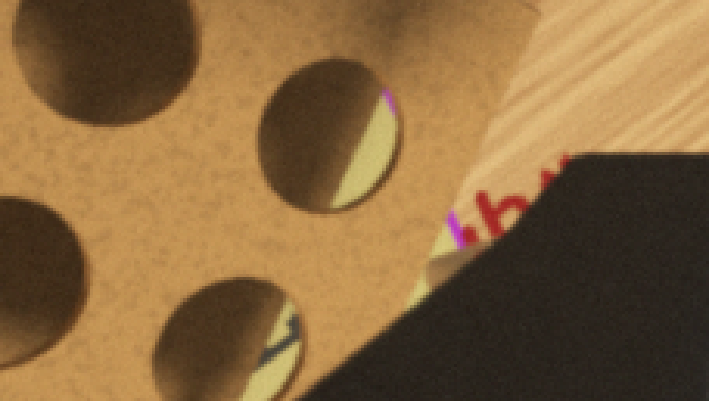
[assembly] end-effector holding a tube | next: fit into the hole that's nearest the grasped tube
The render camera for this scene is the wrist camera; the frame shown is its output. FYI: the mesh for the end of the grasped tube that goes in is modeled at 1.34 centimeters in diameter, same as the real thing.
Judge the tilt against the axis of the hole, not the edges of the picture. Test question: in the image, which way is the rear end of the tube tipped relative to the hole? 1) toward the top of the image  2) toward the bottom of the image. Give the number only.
1
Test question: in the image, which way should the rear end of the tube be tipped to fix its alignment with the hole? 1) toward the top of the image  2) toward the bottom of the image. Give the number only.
2
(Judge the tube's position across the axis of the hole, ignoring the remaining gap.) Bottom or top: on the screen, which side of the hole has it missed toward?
bottom
